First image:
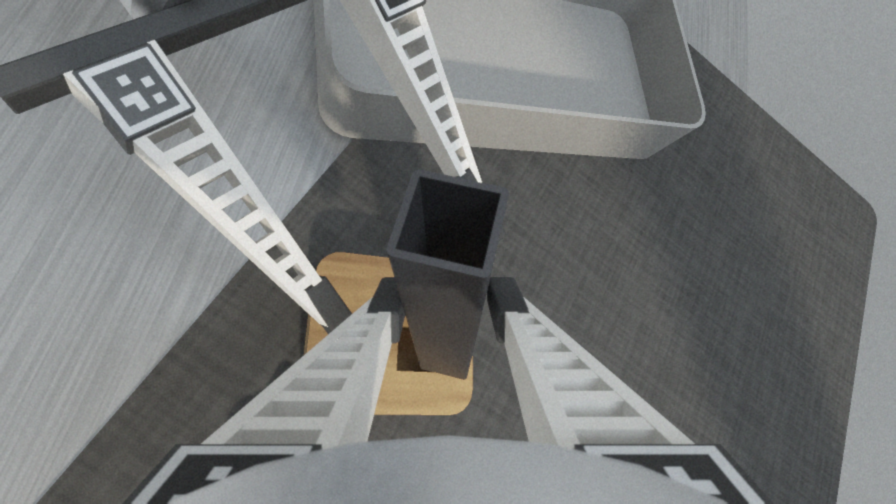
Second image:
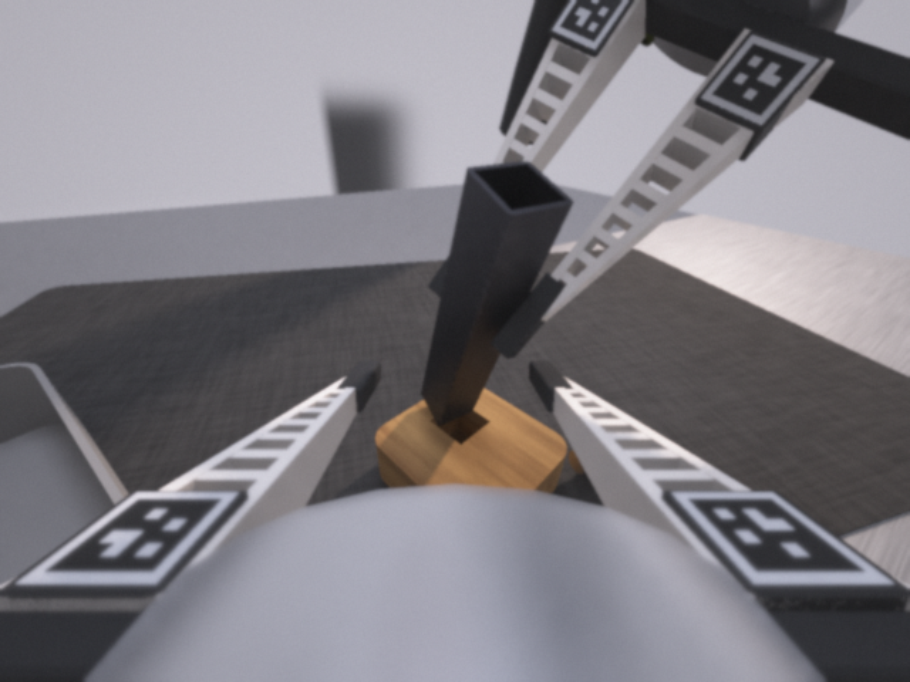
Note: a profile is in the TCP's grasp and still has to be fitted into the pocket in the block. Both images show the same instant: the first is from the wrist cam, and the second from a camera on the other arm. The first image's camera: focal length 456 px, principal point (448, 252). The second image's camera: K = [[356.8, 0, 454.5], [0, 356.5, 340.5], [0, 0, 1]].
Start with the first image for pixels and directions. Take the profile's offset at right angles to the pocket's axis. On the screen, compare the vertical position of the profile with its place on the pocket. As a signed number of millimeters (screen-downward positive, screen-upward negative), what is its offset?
+4 mm

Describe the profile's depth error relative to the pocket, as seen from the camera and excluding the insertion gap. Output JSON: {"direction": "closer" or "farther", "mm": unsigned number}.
{"direction": "farther", "mm": 10}

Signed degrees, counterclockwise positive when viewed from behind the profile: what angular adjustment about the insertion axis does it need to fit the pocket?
+14

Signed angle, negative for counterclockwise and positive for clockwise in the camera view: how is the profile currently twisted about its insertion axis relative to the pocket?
14°

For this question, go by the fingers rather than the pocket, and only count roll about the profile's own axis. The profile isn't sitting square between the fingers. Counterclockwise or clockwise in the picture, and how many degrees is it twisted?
Clockwise, 14°

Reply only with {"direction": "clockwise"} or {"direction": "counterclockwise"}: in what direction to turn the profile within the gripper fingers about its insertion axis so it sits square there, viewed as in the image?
{"direction": "counterclockwise"}

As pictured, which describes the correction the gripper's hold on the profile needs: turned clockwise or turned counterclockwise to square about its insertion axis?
It needs to be turned counterclockwise.

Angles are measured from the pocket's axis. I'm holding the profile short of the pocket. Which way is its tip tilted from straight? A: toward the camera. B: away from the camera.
B

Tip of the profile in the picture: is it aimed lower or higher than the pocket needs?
lower

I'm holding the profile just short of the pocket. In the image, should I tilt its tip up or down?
Up

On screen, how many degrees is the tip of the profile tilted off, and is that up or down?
13°, down
